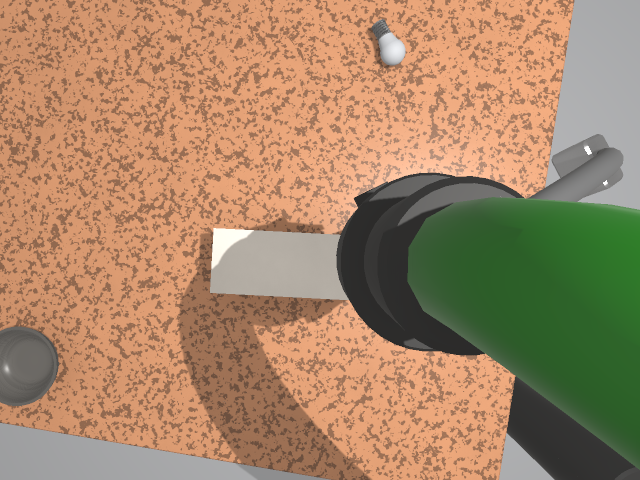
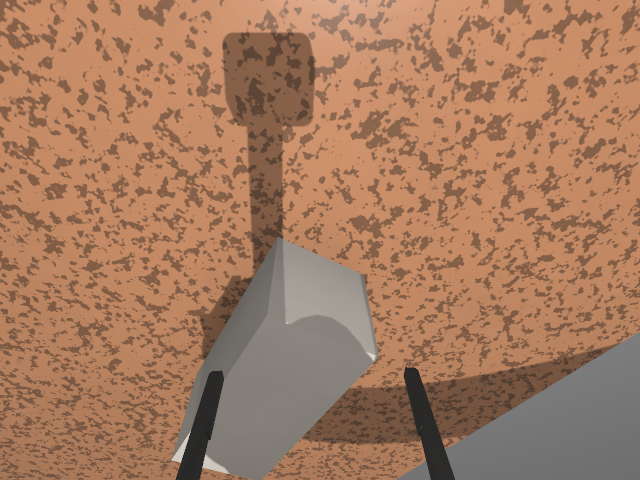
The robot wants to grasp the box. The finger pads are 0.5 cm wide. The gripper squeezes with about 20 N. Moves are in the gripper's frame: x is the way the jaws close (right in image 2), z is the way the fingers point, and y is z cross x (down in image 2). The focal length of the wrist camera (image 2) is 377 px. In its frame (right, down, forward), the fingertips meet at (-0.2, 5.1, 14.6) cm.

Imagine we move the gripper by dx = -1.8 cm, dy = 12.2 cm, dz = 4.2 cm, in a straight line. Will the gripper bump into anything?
Yes.

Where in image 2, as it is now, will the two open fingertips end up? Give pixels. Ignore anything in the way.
(234, 439) and (341, 436)
